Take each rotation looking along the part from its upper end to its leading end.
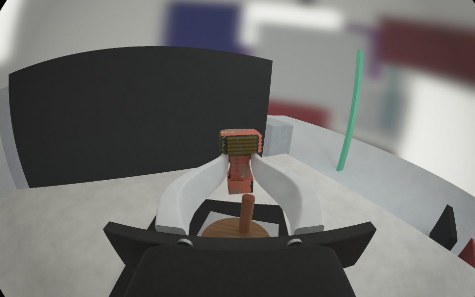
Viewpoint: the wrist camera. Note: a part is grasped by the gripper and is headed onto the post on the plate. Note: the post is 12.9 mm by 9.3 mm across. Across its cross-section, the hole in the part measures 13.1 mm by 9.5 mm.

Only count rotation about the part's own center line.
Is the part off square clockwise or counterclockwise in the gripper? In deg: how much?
8 degrees counterclockwise
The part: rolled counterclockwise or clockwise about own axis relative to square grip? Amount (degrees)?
8 degrees counterclockwise
